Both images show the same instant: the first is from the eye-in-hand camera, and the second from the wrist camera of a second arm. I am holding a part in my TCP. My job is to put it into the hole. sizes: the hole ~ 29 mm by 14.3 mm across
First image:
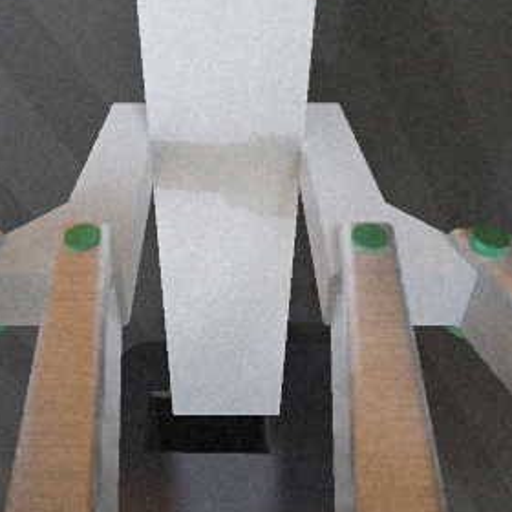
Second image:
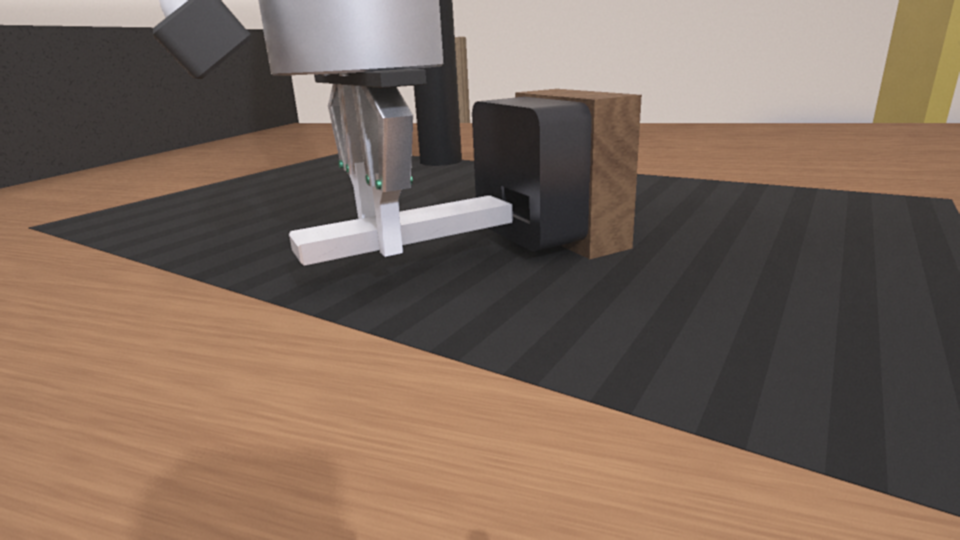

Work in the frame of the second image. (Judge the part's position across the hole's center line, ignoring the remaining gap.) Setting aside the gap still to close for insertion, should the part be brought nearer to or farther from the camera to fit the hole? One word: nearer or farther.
nearer
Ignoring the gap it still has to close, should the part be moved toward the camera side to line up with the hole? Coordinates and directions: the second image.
Yes
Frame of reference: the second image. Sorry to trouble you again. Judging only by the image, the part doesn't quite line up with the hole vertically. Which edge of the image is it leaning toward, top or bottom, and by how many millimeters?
Bottom, 0.9 mm
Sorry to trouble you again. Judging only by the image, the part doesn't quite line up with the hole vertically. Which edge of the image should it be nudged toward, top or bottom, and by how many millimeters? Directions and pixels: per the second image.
Top, 0.9 mm
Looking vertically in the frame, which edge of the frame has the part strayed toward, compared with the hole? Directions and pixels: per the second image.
The bottom edge
